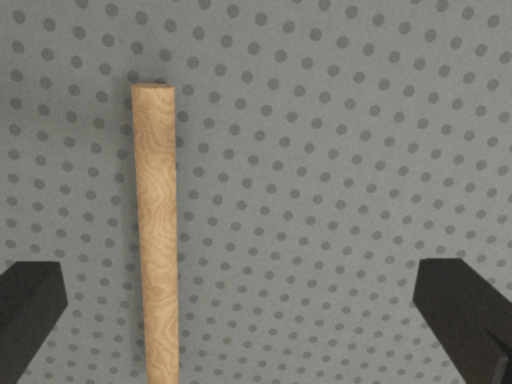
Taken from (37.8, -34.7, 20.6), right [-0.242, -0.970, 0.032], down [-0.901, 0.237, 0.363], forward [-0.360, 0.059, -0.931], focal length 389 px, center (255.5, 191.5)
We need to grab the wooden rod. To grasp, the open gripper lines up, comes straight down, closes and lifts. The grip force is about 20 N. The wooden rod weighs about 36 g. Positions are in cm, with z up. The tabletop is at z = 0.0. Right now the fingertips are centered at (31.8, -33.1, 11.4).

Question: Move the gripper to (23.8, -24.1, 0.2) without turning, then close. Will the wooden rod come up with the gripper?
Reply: Yes.
